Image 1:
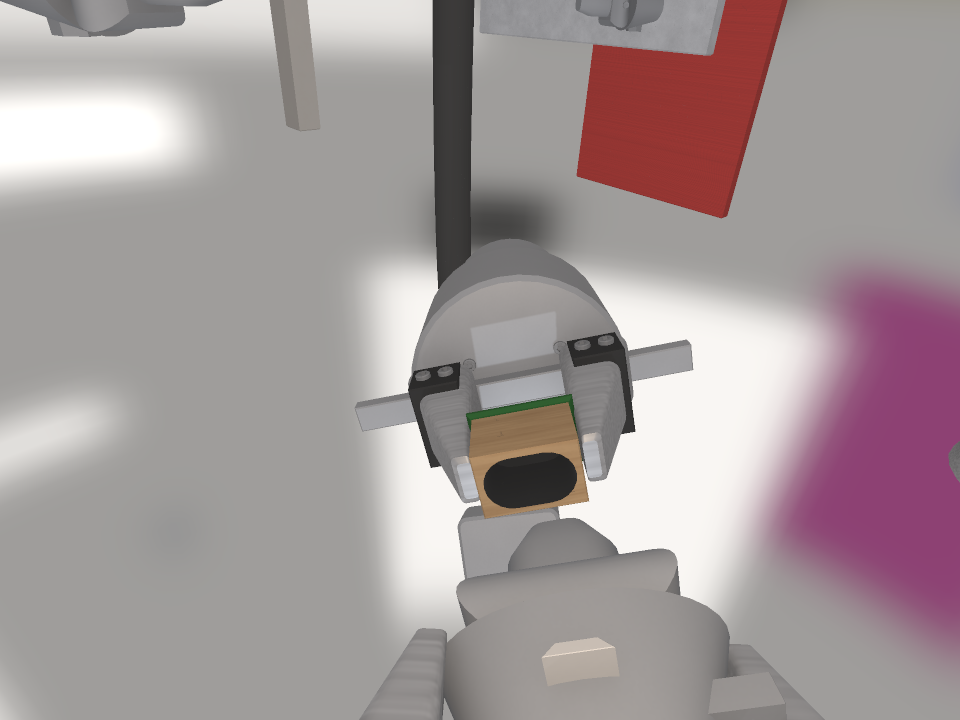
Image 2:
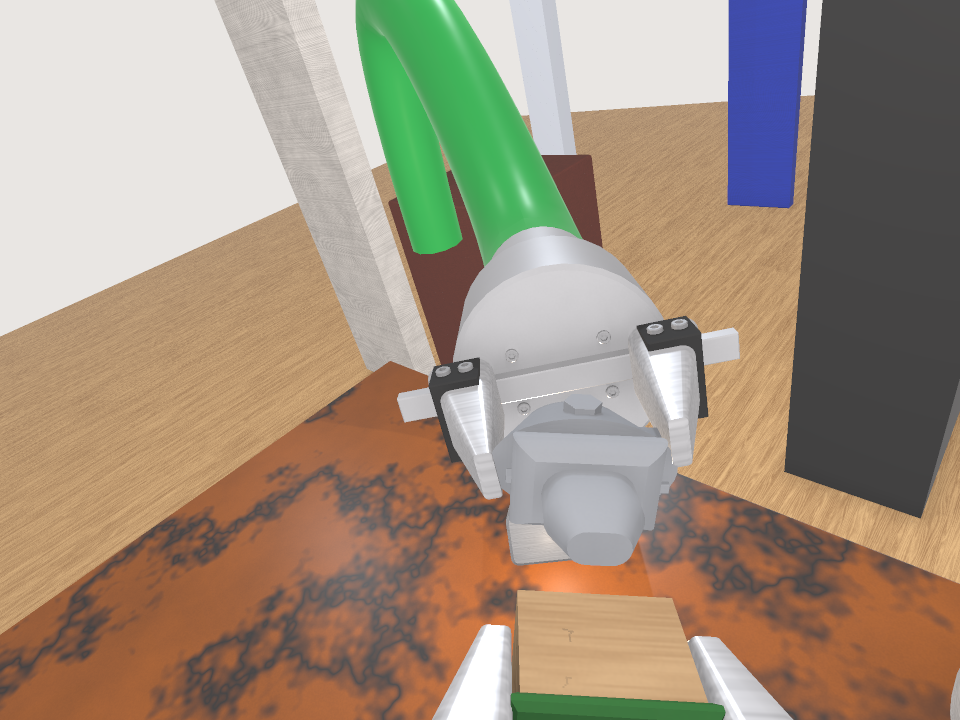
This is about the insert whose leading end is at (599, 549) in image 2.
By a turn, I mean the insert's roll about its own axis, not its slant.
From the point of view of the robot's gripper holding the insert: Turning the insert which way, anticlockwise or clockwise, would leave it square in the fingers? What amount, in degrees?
Clockwise, 14°
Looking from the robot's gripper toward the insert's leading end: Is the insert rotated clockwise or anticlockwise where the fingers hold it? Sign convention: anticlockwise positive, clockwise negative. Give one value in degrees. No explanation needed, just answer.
14
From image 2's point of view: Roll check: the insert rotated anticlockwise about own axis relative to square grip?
No
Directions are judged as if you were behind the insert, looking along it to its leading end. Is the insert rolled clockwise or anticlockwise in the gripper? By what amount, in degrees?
Anticlockwise, 14°
